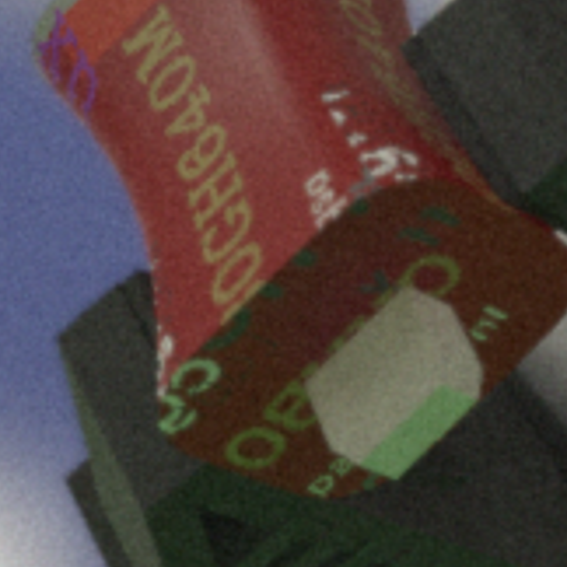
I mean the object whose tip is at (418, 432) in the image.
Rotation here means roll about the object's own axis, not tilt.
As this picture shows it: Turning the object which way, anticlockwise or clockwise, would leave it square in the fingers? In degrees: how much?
Clockwise, 5°
